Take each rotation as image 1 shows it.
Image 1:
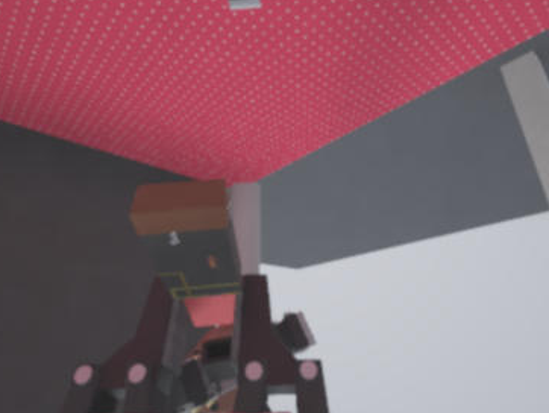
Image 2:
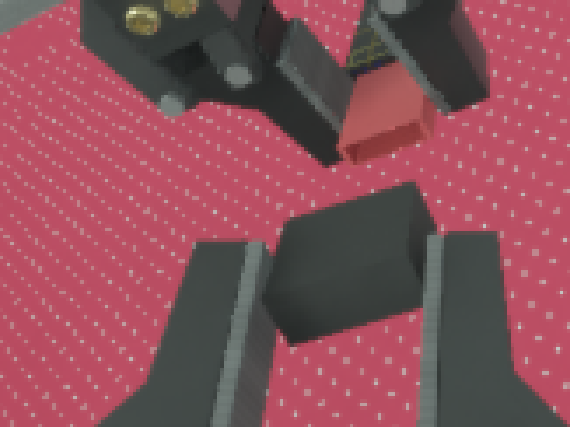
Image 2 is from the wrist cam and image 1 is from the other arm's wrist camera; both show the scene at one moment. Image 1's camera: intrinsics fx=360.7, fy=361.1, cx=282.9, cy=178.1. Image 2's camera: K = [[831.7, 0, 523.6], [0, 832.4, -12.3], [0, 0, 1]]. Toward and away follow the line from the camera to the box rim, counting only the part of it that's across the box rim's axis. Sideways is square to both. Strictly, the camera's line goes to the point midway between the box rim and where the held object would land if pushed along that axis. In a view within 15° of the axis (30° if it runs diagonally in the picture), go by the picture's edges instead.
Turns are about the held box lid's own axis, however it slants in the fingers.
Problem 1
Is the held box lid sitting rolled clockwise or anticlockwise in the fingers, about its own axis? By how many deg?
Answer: 17° clockwise
